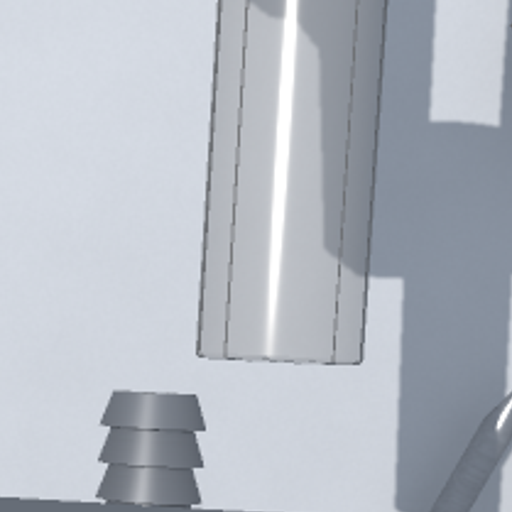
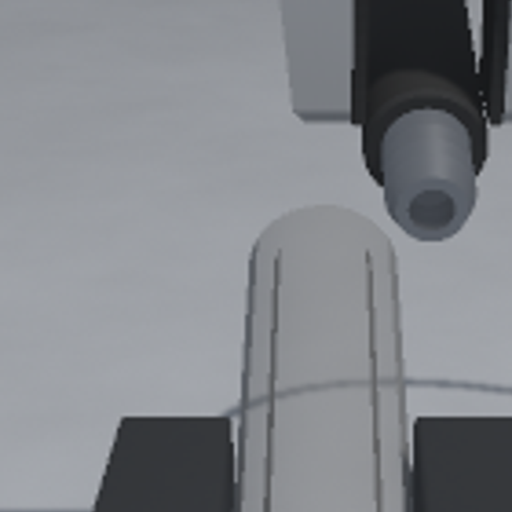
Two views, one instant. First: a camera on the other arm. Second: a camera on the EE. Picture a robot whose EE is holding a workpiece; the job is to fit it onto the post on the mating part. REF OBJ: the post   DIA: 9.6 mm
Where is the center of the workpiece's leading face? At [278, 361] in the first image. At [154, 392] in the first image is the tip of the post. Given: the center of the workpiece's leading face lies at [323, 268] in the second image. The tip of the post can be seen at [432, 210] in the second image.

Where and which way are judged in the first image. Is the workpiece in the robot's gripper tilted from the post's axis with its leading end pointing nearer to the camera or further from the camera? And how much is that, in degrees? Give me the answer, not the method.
0°

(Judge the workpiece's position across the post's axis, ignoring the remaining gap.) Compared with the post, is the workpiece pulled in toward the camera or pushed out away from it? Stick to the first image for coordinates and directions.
Pushed out

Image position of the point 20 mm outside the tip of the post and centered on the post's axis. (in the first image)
[168, 166]

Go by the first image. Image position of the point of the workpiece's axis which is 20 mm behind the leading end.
[292, 140]

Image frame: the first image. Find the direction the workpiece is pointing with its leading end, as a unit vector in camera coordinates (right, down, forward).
[-0.05, 1.00, 0.07]

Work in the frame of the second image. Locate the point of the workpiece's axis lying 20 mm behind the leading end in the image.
[323, 383]

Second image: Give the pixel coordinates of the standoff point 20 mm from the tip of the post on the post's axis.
[443, 319]

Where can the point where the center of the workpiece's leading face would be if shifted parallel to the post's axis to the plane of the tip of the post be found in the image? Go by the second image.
[323, 250]

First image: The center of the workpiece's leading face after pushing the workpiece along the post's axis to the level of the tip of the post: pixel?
[276, 398]

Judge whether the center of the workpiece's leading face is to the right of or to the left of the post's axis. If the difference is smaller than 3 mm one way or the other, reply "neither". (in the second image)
left

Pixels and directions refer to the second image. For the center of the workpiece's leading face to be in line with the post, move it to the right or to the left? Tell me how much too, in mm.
right, 11.3 mm
